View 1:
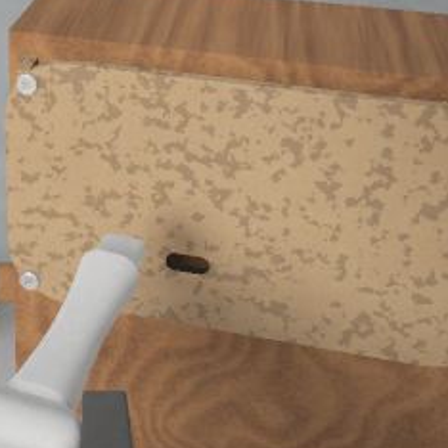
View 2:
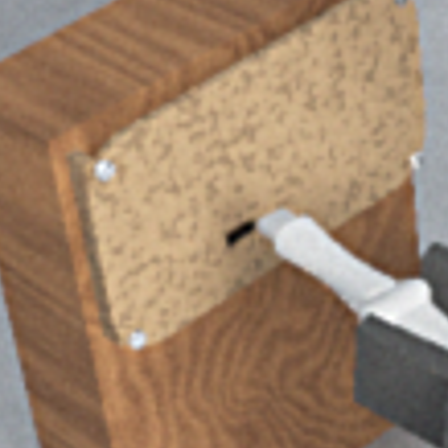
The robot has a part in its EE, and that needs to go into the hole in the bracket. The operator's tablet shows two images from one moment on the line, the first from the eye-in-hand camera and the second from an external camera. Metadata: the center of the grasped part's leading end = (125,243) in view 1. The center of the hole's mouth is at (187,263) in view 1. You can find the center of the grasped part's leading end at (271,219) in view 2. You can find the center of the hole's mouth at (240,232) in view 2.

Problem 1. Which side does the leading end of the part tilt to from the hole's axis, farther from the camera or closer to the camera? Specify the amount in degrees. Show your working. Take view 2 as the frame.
Leading end at (271,219)
50 mm back along its center line: (403,318)
If it were straight, that would be at (421,305)
The difference has a component of 8.3 px closer to the camera
At about 2.58 px/mm, that's 8.3 / 2.58 = 3.2 mm
Its rear end leans asin(3.2 / 50) = 4° that way, so its leading end points farther from the camera
Answer: 4° farther
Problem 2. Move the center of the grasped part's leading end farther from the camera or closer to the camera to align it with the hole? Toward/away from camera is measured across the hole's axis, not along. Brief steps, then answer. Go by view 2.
View 2: leading end at (271,219), hole at (240,232)
View 1: leading end at (125,243), hole at (187,263)
Let g be the gap along the axis, d the offset away from view 2's camera, and s the offset downward in view 2
s ≈ -6.6 mm
In view 2 it looks 4.8 mm out along the axis: 0.77 g + 0.64 d = 4.8
In view 1 it looks -12.1 mm across the axis (right is positive): 0.72 d - 0.69 s = -12.1
Solving: g = 25.5 mm, d = -23.1 mm
Answer: Farther
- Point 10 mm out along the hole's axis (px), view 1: (180,292)
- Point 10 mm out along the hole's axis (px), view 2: (267,248)
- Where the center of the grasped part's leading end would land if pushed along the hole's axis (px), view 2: (200,178)
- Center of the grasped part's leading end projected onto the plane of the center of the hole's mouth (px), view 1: (149,172)
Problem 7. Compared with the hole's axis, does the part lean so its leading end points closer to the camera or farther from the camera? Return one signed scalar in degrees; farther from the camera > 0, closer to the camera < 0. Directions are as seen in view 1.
-1
